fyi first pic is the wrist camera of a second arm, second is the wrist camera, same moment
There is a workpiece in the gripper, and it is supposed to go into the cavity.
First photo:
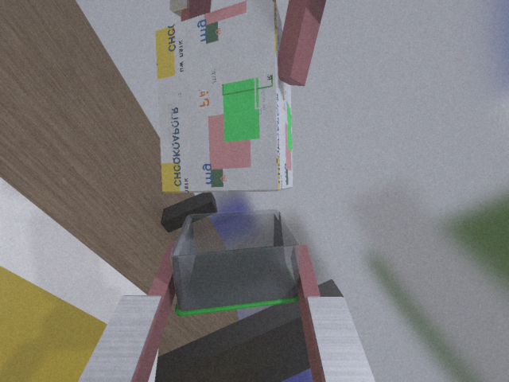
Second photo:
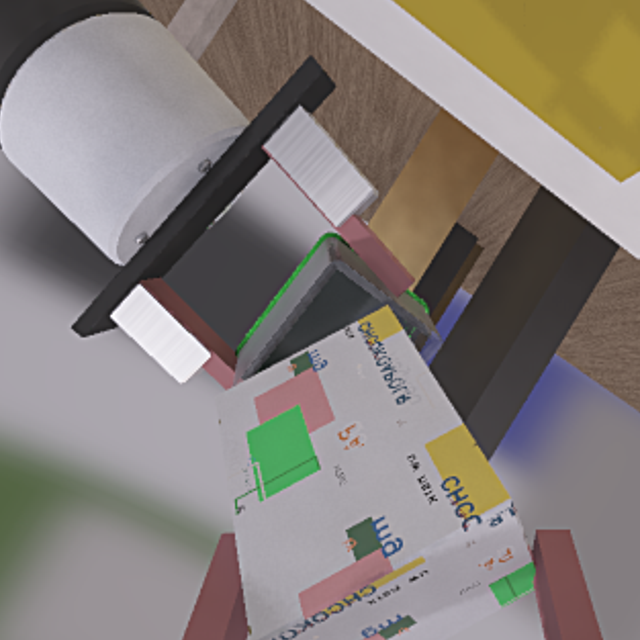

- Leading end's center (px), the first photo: (234, 190)
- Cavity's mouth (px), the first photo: (235, 227)
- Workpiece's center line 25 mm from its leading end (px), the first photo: (233, 143)
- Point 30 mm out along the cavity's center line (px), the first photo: (233, 178)
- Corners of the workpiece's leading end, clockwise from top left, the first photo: (164, 192), (210, 189), (291, 188), (276, 191)
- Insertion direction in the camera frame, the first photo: [0.01, 0.96, 0.28]
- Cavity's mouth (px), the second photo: (338, 368)
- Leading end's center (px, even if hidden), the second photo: (333, 395)
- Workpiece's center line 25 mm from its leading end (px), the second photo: (354, 449)
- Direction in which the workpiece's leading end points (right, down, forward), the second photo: [-0.37, -0.62, 0.69]
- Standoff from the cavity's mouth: 24 mm
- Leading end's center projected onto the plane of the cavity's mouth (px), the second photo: (329, 362)
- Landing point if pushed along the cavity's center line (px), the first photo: (236, 230)
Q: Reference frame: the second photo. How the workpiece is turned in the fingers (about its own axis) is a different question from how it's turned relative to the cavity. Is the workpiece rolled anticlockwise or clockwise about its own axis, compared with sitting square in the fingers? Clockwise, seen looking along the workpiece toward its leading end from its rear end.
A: Anticlockwise
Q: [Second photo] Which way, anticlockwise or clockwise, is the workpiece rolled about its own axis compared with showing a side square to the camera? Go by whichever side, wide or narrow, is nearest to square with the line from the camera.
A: Anticlockwise
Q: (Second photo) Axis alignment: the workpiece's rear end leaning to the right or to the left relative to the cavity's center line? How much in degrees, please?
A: 9° right
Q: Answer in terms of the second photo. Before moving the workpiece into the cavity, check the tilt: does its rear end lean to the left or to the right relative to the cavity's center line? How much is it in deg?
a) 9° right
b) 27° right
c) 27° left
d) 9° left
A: a
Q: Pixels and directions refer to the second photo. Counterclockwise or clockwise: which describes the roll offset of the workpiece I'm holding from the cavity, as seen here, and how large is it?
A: Clockwise, 26°.
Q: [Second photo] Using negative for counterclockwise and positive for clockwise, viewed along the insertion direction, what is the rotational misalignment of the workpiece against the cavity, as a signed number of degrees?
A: +26°
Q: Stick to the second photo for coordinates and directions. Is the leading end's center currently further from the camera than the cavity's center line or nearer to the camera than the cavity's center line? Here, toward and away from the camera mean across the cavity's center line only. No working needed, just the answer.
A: Nearer
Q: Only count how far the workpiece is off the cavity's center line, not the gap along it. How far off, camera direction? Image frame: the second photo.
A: 3 mm too close to the camera.
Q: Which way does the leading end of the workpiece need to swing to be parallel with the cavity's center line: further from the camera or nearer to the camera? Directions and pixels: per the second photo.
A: Further
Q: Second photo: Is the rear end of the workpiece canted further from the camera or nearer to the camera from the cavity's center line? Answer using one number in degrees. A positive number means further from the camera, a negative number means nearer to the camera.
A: 11
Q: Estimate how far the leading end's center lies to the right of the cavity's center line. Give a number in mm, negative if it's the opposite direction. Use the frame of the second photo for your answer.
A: -3
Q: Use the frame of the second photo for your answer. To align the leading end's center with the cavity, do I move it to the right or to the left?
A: Right
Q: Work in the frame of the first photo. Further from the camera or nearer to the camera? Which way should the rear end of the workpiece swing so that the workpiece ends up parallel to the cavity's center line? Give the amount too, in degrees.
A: 14° nearer
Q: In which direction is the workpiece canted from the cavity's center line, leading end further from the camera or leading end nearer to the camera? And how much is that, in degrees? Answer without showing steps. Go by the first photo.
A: 14° nearer
